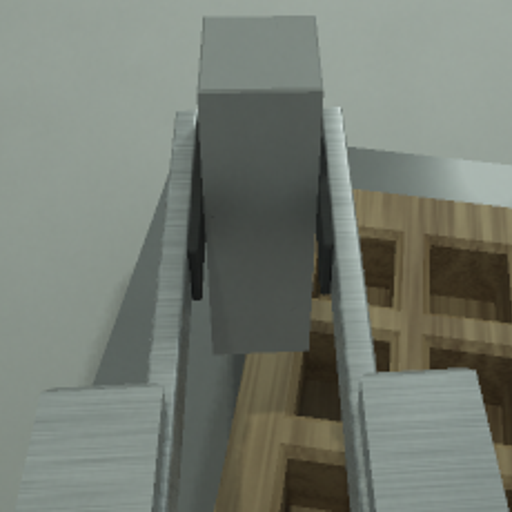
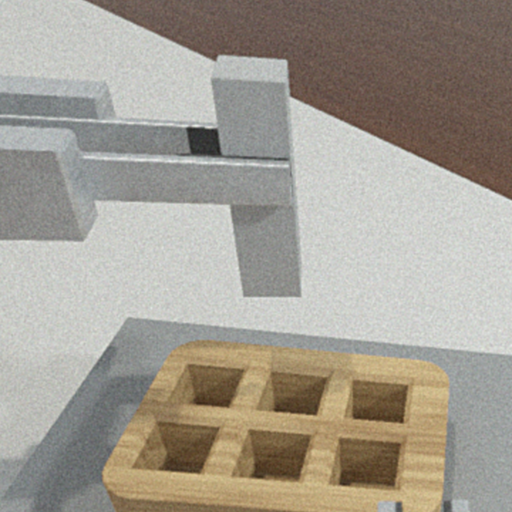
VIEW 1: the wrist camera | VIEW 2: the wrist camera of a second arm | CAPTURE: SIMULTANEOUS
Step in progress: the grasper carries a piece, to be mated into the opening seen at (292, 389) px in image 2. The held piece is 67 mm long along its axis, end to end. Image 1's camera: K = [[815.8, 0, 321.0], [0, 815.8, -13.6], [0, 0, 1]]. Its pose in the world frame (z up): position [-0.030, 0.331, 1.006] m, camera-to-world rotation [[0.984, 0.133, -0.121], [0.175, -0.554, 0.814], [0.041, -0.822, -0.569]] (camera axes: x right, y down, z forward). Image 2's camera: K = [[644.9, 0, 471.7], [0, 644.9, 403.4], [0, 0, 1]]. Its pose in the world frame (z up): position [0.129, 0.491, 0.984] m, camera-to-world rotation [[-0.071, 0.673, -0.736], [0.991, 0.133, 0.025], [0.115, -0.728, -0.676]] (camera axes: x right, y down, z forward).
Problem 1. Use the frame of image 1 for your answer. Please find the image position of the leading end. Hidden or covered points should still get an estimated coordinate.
(260, 311)

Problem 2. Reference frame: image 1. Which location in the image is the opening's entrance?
(344, 372)

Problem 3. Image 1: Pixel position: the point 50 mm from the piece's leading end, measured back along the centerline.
(260, 130)

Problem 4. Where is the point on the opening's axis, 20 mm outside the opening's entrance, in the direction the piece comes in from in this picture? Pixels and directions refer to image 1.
(350, 320)

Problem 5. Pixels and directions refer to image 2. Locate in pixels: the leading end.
(273, 282)

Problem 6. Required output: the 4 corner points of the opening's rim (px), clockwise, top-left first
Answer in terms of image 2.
(270, 367), (327, 372), (316, 411), (255, 406)

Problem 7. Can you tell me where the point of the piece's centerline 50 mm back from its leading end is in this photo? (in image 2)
(257, 132)

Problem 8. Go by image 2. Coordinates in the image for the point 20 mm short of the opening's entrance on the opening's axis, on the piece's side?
(288, 343)

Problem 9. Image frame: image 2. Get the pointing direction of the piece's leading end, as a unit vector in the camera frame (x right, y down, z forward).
[-0.11, 0.73, 0.68]

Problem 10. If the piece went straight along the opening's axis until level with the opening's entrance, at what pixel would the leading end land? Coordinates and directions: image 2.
(281, 354)

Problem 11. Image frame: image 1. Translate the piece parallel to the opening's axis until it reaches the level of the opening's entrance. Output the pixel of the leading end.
(260, 395)

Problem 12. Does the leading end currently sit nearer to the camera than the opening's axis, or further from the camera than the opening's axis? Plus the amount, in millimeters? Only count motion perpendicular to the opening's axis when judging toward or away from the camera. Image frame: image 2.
further, 19 mm

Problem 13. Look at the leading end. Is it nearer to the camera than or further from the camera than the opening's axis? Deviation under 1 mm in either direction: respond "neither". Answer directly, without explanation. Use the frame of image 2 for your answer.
further

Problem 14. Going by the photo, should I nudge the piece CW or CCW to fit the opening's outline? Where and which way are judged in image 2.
Nudge it 11° CW.

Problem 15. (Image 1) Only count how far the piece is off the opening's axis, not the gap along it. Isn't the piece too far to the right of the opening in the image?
No

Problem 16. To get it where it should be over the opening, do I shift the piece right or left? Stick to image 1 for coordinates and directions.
right
